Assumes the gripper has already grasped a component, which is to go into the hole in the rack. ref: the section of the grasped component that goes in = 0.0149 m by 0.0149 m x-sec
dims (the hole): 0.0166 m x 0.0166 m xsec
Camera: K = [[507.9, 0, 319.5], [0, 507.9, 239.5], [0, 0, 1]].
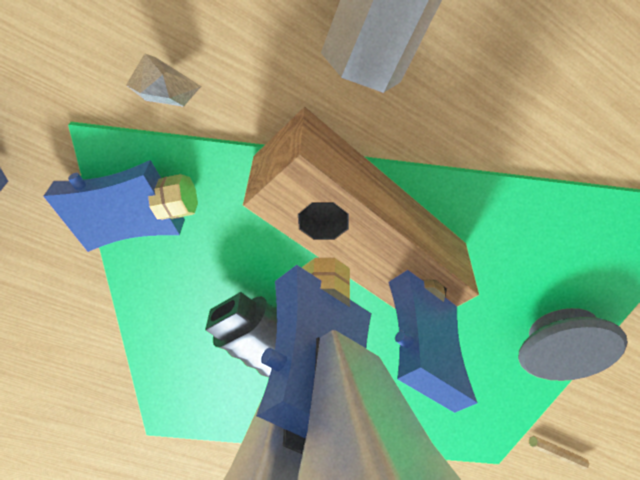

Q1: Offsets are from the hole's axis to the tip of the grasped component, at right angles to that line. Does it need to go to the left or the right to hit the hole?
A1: left
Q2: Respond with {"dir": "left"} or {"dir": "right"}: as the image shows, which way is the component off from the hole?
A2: {"dir": "right"}
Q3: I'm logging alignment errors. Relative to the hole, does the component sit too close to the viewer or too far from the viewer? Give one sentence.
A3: It sits too far from the viewer.
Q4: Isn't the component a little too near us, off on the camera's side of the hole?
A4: No
